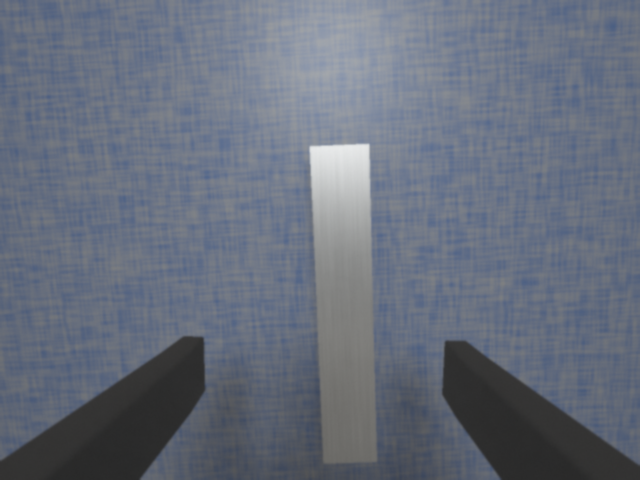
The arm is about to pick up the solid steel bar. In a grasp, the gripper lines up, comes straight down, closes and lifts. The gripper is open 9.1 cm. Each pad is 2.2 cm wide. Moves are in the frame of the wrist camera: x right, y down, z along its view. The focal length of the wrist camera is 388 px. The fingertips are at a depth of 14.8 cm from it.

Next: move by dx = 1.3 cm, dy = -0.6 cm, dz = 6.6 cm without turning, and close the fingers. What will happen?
The fingers miss it, and close on air.

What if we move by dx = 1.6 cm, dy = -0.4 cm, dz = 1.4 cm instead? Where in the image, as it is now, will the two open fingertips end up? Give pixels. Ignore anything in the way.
(252, 344) and (471, 347)

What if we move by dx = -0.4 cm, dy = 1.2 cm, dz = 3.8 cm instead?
(220, 365) and (410, 368)

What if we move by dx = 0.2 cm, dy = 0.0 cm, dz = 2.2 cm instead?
(225, 348) and (432, 352)

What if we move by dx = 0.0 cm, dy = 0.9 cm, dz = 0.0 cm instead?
(204, 386) and (443, 390)
